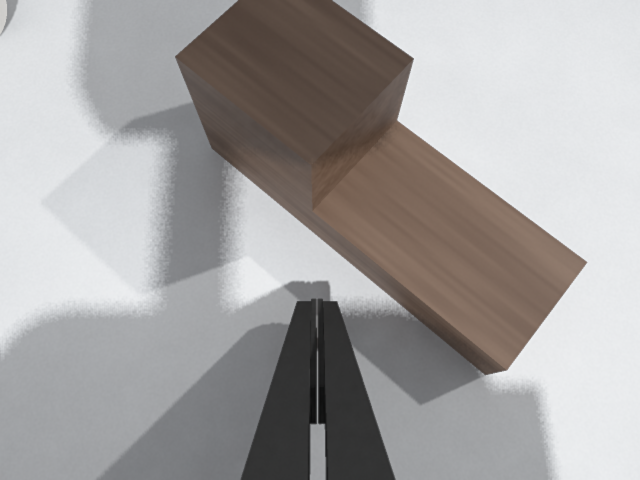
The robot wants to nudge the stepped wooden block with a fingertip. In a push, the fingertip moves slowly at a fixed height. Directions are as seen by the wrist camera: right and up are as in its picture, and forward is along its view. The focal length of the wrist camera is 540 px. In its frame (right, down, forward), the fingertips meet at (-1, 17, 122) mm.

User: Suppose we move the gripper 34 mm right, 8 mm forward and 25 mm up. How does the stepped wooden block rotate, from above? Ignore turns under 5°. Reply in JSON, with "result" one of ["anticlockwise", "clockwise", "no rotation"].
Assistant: {"result": "anticlockwise"}

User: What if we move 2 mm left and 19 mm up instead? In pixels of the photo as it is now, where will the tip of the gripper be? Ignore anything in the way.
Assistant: (309, 233)
